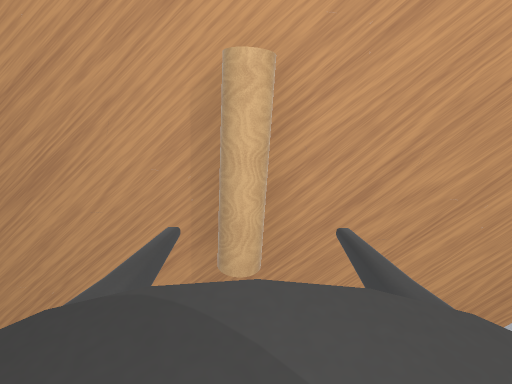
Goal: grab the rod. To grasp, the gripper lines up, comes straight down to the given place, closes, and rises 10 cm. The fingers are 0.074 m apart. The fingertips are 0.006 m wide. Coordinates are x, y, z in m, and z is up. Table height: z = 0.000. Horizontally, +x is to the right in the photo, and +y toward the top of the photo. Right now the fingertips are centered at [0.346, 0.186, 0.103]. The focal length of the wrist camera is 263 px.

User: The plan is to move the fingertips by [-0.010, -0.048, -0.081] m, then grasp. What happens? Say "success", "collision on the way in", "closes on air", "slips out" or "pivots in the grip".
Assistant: success
